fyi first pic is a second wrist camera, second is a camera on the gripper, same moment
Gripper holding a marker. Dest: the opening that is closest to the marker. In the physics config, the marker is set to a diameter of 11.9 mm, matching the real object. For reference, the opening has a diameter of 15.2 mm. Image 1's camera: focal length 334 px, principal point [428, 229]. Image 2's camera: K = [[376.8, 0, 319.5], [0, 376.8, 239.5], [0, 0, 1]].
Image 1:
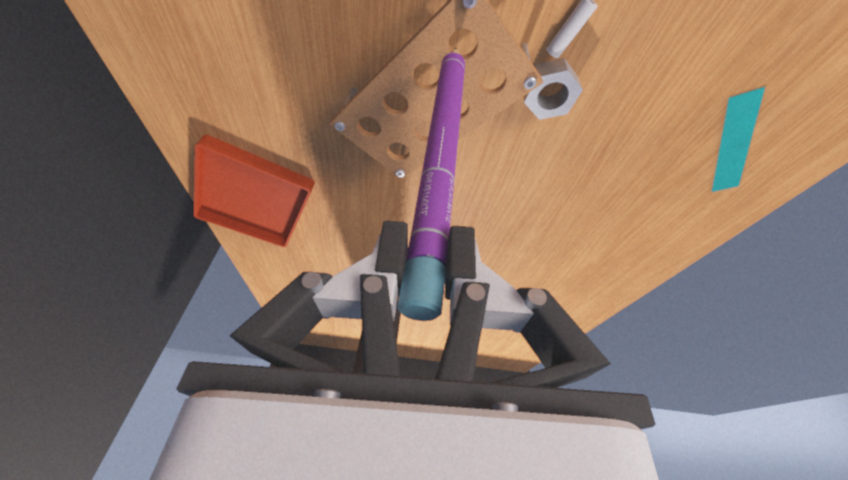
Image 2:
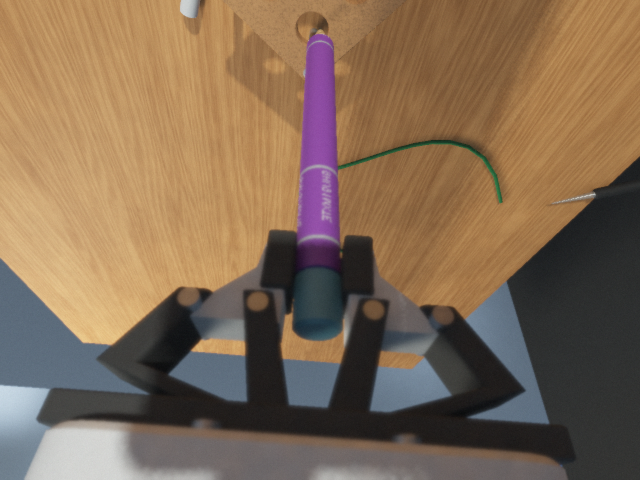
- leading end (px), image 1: [455, 48]
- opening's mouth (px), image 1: [462, 44]
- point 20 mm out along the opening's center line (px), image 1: [461, 63]
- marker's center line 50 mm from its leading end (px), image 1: [448, 101]
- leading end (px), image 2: [320, 29]
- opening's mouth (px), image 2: [312, 29]
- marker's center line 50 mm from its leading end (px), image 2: [319, 89]
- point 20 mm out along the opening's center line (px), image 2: [310, 51]
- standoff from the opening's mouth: 2.0 mm
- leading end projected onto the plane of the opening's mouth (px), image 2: [320, 27]
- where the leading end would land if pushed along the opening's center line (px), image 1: [455, 46]

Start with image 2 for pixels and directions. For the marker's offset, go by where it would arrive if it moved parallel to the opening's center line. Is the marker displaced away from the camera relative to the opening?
No

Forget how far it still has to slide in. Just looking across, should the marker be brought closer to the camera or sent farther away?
farther away

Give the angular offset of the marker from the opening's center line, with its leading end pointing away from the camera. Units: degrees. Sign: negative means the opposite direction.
0

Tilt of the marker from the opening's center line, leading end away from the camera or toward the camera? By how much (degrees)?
0°

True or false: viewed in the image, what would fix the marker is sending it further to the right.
False

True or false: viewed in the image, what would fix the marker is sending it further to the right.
False
